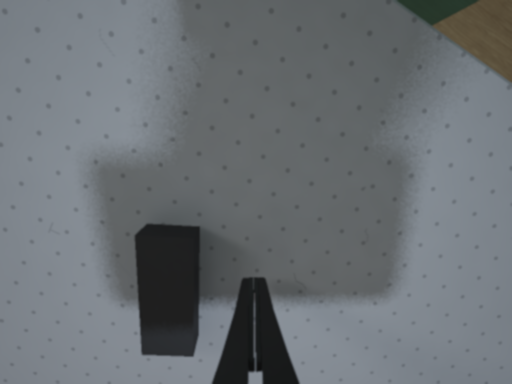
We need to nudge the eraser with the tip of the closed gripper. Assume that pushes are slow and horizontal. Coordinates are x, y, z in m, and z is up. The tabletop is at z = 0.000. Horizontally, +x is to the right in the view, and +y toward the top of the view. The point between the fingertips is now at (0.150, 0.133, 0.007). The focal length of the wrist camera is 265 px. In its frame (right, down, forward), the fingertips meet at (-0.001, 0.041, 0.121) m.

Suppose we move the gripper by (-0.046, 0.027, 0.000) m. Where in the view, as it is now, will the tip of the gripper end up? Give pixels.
(146, 227)

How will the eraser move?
It slides, and turns counterclockwise by about 35° (seen from above).

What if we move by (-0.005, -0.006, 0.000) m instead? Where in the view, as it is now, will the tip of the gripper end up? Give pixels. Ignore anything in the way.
(244, 292)
